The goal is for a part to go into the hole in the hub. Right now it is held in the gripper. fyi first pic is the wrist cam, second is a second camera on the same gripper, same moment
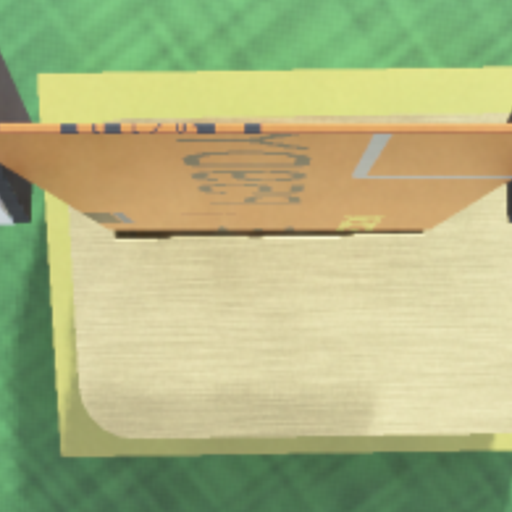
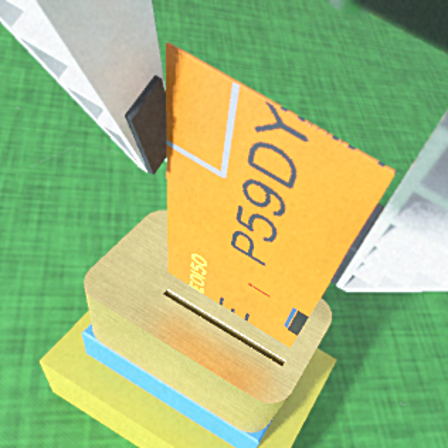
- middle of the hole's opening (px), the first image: (268, 229)
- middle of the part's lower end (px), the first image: (269, 227)
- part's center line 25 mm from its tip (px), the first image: (269, 210)
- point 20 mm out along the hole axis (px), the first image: (269, 228)
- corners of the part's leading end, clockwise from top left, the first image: (116, 224), (421, 224), (421, 230), (117, 230)
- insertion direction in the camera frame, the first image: [-0.01, -0.23, 0.97]
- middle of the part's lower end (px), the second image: (228, 308)
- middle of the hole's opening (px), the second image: (223, 327)
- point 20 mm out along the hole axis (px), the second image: (232, 298)
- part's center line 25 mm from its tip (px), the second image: (237, 272)
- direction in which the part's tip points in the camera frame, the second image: [-0.16, 0.41, 0.90]
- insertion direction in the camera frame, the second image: [-0.20, 0.48, 0.85]
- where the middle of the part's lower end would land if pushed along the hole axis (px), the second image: (223, 327)
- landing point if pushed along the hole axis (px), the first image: (268, 227)
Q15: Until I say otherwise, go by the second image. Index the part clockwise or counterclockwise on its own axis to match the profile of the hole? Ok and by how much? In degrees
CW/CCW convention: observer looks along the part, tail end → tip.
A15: 1° counterclockwise
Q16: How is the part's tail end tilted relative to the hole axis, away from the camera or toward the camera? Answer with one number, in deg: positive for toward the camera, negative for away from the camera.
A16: 5
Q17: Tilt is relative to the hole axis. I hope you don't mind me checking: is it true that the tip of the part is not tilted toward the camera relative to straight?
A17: Yes
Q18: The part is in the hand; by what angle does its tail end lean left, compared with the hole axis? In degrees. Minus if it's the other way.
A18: 1
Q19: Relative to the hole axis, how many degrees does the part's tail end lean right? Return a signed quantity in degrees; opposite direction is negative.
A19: -1
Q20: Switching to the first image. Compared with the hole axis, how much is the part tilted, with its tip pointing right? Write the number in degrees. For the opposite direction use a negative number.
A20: 0
